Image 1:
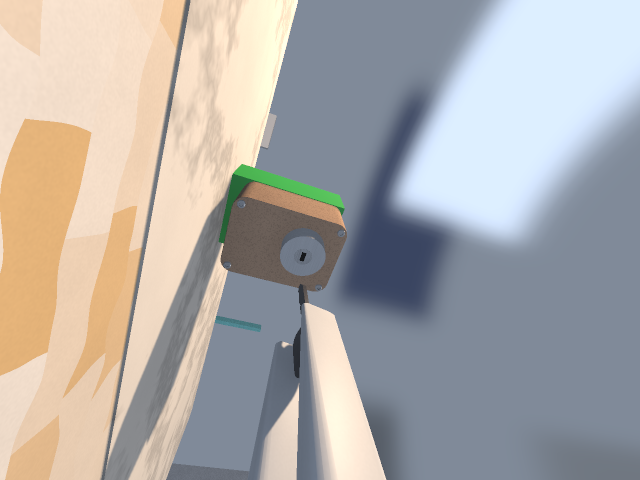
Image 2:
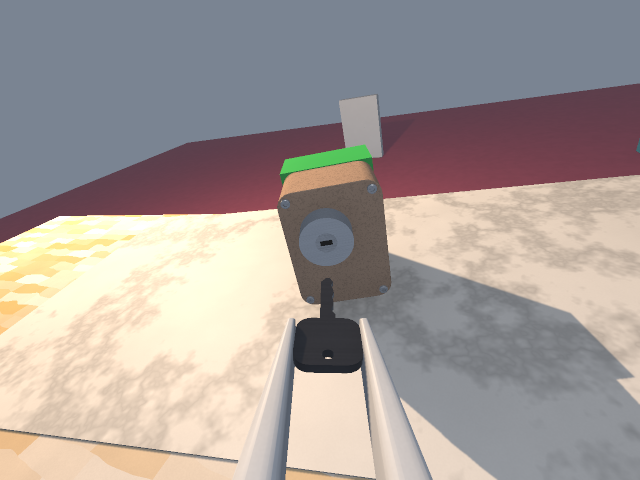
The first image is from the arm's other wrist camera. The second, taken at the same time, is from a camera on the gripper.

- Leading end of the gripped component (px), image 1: (301, 285)
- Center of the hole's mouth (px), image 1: (302, 256)
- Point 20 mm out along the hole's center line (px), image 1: (302, 273)
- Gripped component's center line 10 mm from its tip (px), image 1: (302, 297)
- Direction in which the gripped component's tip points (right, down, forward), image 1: [-0.14, -0.47, 0.87]
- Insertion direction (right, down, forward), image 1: [-0.06, -0.45, 0.89]
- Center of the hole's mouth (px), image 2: (326, 243)
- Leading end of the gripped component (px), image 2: (327, 280)
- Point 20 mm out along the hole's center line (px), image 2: (327, 263)
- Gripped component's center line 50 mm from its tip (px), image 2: (327, 364)
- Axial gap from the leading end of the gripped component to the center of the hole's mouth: 32.6 mm
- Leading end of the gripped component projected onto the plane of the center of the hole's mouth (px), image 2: (326, 244)
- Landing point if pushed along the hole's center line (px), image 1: (301, 256)
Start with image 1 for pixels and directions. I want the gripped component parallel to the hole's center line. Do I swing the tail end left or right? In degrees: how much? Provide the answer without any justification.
Left, 5°
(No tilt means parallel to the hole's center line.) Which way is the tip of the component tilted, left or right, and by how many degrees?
Left, 5 degrees
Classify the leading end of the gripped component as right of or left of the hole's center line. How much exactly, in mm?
Left, 0.9 mm
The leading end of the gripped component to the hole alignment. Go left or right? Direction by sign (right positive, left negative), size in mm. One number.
+0.9
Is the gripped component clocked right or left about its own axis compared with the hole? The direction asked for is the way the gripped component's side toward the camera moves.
Right
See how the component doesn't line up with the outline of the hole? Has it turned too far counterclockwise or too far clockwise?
clockwise
